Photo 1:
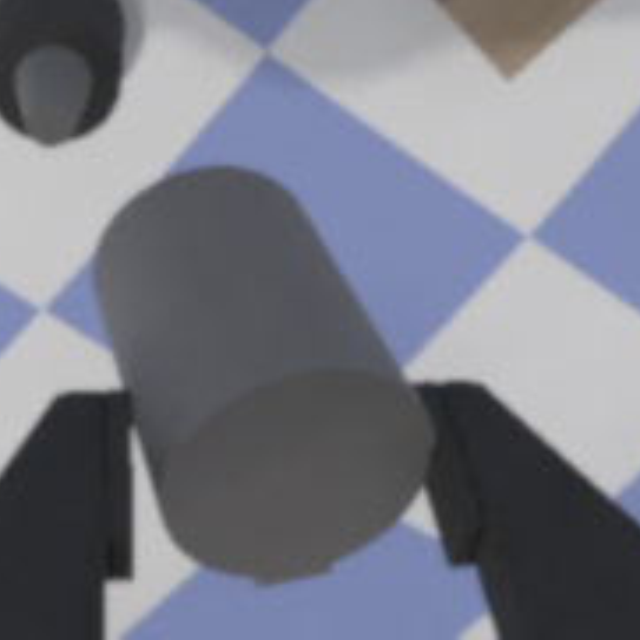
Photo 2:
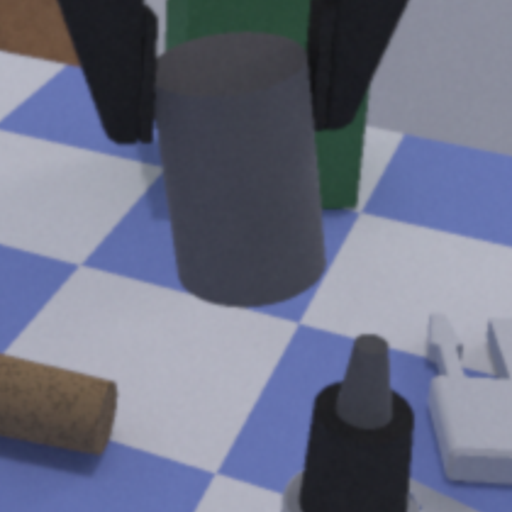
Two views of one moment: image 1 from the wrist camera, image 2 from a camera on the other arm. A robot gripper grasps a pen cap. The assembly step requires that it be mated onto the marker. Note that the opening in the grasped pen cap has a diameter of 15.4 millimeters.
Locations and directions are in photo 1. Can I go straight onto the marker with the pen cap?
No. Swing the pen cap's back end 9 deg left and 4 deg toward the camera, pivoting on its leading end. Move the pen cap 1.22 cm left and 1.08 cm toward the camera. Then guide it straight on.
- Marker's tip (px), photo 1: [50, 125]
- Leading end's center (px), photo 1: [203, 261]
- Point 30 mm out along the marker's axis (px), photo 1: [38, 303]
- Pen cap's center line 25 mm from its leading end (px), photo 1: [285, 447]
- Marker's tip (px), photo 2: [371, 343]
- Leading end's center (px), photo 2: [251, 267]
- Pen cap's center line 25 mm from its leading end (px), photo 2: [230, 90]
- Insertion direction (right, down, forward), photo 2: [-0.02, 0.92, 0.40]
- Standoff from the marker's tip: 0.65 cm
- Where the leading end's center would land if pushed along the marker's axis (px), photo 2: [248, 309]
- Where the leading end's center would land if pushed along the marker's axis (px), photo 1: [197, 226]
